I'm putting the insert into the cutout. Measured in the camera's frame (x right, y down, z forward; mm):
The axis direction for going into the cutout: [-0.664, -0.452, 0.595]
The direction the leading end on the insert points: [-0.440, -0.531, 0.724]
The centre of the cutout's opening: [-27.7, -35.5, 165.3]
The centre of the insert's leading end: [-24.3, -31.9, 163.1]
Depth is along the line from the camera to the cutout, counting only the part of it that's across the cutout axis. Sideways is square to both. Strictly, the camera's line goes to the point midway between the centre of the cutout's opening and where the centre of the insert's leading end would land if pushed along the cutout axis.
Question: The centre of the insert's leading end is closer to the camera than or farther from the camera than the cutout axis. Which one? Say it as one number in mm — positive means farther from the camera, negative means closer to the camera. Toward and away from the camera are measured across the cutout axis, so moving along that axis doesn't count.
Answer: 0.9
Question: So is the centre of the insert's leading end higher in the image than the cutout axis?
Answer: no
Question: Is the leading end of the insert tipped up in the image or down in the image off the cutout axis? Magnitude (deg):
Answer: up, 10 deg
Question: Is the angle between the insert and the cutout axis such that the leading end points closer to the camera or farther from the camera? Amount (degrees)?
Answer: farther, 12 deg
